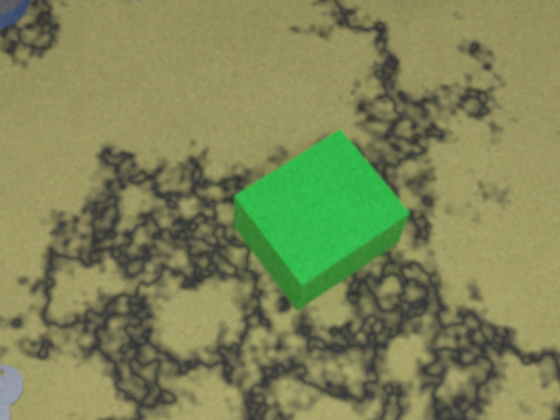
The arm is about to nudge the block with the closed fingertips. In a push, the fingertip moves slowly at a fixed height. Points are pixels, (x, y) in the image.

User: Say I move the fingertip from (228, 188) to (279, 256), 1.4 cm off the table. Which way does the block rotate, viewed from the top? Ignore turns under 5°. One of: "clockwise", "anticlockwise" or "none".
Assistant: anticlockwise
